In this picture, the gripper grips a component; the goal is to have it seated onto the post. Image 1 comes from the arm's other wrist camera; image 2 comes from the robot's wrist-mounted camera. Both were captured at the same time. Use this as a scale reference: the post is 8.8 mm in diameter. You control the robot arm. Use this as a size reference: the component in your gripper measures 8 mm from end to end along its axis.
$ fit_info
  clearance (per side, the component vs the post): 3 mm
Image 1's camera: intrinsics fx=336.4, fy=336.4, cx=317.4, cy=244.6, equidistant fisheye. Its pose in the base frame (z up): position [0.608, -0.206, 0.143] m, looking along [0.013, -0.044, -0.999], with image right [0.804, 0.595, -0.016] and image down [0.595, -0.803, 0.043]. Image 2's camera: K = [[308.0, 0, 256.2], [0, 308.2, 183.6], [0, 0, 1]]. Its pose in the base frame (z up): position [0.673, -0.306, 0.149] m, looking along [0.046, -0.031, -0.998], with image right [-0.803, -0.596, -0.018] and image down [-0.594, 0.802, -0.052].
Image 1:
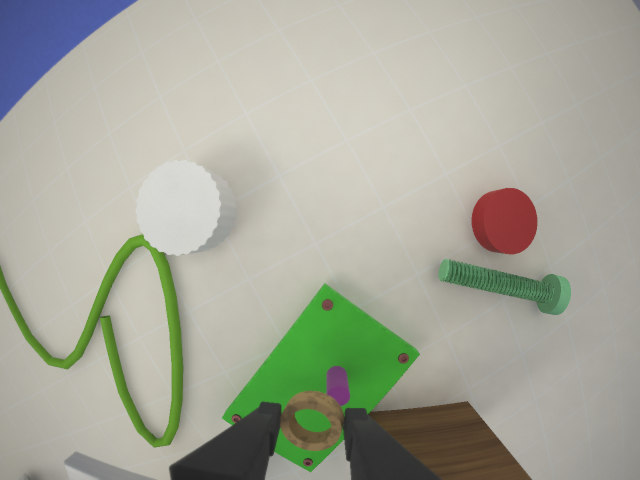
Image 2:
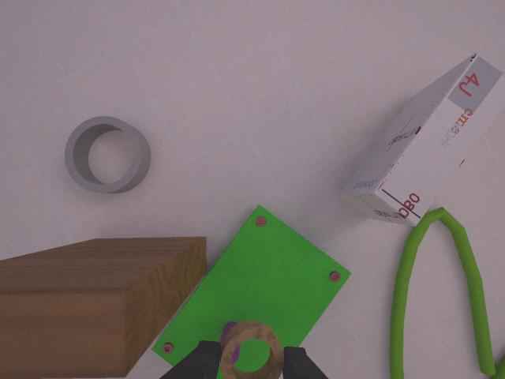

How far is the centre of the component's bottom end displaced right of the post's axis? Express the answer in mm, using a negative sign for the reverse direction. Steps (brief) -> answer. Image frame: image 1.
Leading end at (314, 415), post at (338, 396)
Gap along the axis ≈ 7.0 mm
Pushed straight on, it lands at (315, 406)
Its miss has a component of 23.6 px left
Scale that way ≈ 2.67 px/mm
Offset = 23.6 / 2.67 = 8.8 mm
=> -8.8

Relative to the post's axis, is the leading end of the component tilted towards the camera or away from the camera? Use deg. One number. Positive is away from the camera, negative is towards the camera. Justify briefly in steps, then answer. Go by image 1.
Leading end at (314, 415)
10 mm back along its center line: (308, 430)
If it were straight, that would be at (313, 430)
The difference has a component of 0.1 px away from the camera
At about 2.37 px/mm, that's 0.1 / 2.37 = 0.0 mm
Its back end leans asin(0.0 / 10) = 0° that way
=> 0

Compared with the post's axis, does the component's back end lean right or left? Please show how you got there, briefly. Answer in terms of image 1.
Leading end at (314, 415)
10 mm back along its center line: (308, 430)
If it were straight, that would be at (313, 430)
The difference has a component of 5.2 px left
At about 3.01 px/mm, that's 5.2 / 3.01 = 1.7 mm
Its back end leans asin(1.7 / 10) = 10° that way, so its leading end points right
=> Left

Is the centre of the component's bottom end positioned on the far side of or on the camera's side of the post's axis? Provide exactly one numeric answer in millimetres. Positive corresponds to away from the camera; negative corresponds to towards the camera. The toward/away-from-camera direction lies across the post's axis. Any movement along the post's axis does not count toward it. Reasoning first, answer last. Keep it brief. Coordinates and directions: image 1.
Image 1: leading end at (314, 415), post at (338, 396)
Image 2: leading end at (249, 350), post at (227, 353)
Let g be the gap along the axis, d the offset away from image 1's camera, and s the offset to the right in image 1
s ≈ -8.9 mm
In image 1 it looks 6.5 mm out along the axis: 0.48 g + 0.88 d + 0.06 s = 6.5
In image 2 it looks -2.5 mm out along the axis: 0.45 g - 0.87 d + 0.22 s = -2.5
Solving: g = 6.9 mm, d = 4.2 mm
=> 4.2
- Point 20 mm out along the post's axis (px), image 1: (341, 424)
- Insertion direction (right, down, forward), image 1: [0.02, -0.04, 1.00]
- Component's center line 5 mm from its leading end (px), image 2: (251, 357)
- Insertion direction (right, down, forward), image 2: [0.02, 0.05, 1.00]
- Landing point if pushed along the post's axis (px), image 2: (250, 341)
